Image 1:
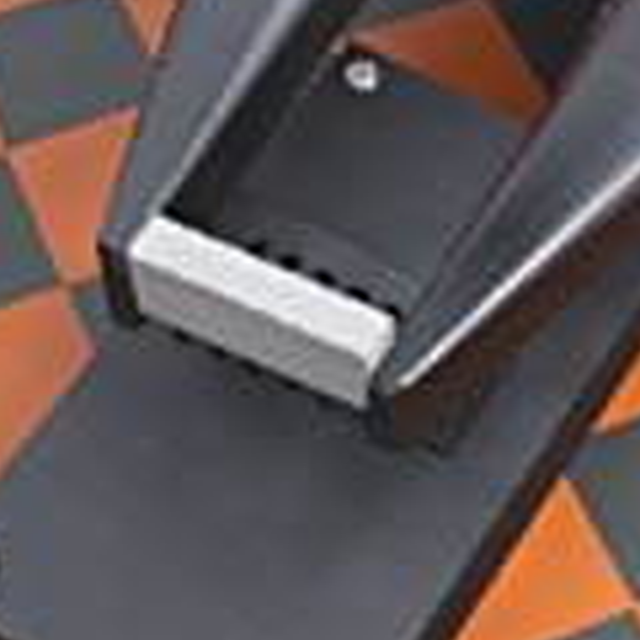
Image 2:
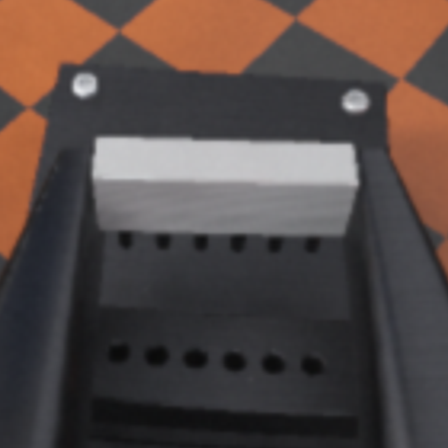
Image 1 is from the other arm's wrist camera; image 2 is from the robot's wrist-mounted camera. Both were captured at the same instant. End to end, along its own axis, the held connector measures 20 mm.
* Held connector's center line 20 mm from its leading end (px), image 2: (226,162)
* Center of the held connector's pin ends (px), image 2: (219,245)

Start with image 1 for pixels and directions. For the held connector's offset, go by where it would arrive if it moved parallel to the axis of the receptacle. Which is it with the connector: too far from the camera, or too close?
Too close to the camera, 13 mm.

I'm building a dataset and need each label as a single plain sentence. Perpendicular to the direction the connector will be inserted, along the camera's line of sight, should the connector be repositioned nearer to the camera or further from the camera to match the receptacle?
It should be repositioned further from the camera.

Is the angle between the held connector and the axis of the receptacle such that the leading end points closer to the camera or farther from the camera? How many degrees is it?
Closer, 1°
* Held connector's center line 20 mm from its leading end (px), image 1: (258,286)
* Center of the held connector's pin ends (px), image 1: (272,378)
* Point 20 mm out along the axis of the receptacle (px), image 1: (334,195)
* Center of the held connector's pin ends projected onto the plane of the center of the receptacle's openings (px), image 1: (273,384)
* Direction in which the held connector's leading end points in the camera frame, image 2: [-0.05, 0.68, 0.73]
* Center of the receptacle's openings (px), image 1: (339,288)
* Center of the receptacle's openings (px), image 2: (215,359)
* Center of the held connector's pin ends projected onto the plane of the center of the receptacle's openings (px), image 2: (218,251)

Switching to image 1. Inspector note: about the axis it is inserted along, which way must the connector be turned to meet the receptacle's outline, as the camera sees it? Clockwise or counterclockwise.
clockwise
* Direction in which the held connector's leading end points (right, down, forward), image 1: [-0.01, 0.48, 0.88]
